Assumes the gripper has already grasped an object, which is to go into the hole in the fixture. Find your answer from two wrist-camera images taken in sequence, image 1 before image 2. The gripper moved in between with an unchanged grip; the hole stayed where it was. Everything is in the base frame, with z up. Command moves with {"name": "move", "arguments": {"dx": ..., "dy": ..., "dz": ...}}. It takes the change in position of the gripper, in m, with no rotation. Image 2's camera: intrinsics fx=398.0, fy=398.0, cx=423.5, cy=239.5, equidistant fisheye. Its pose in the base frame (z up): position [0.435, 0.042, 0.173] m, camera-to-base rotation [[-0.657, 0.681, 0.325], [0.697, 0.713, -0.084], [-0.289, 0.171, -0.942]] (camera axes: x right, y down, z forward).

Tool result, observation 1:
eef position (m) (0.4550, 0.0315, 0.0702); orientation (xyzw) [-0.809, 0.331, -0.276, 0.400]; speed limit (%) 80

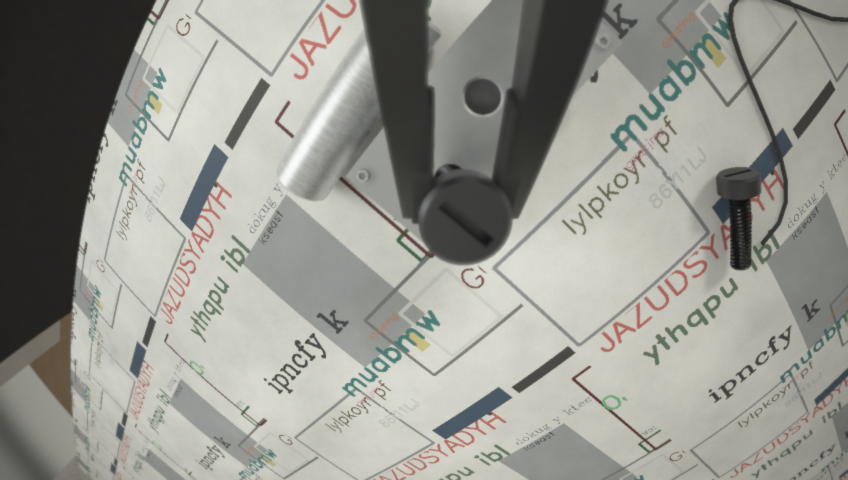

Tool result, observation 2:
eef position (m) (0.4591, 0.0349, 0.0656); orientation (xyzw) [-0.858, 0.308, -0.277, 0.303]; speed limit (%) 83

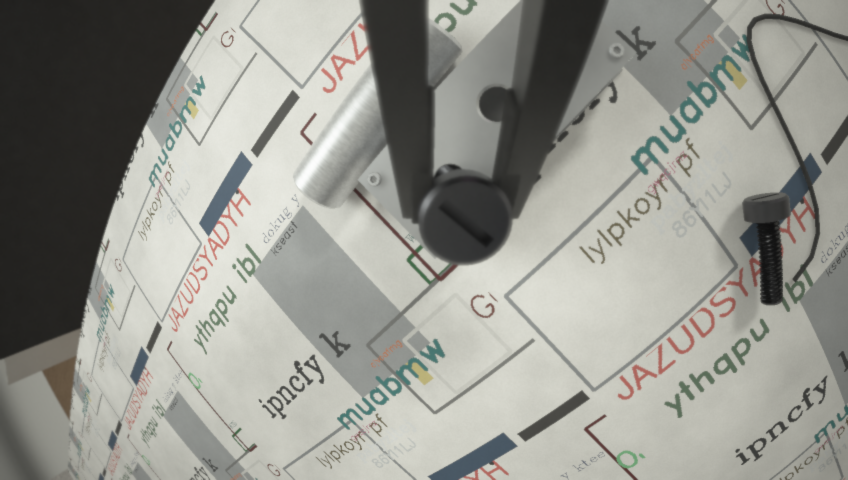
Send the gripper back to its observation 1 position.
{"name": "move", "arguments": {"dx": -0.0041, "dy": -0.0034, "dz": 0.0046}}

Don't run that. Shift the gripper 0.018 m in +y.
{"name": "move", "arguments": {"dx": 0.0000, "dy": 0.0180, "dz": 0.0000}}
